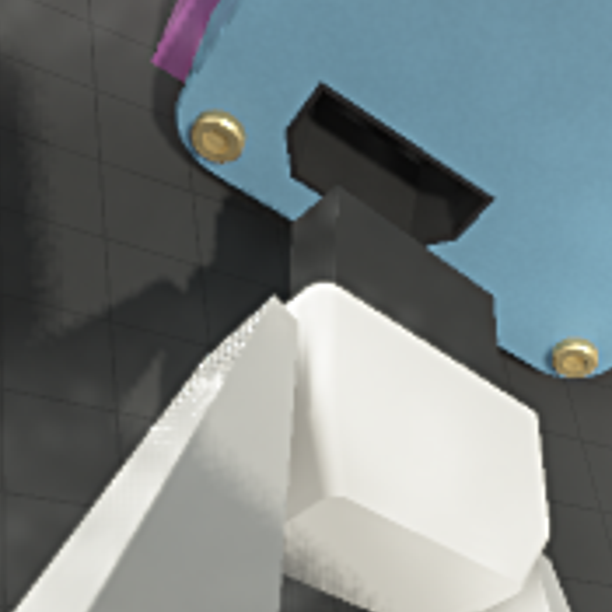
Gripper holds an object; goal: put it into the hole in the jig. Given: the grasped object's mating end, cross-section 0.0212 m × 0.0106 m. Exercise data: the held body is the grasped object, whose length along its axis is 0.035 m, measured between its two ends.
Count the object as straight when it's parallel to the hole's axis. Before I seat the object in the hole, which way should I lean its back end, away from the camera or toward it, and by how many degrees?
Toward the camera, by 4 degrees.

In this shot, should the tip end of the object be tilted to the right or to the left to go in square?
It should be tilted to the right.

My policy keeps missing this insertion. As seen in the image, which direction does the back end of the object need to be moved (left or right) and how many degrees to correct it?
Left, 8 degrees

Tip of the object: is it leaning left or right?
Left.

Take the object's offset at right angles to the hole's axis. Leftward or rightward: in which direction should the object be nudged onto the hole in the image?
Leftward

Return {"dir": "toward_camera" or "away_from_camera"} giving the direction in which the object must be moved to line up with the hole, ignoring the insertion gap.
{"dir": "away_from_camera"}

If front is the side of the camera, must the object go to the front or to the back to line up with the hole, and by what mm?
To the back, 3.3 mm.

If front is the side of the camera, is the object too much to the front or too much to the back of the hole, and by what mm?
Too much to the front, 3.3 mm.

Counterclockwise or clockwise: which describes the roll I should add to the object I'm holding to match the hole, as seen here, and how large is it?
Counterclockwise, 10°.

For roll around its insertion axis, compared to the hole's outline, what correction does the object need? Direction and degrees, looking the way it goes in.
Counterclockwise 10°

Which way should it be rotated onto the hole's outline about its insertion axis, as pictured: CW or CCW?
CCW
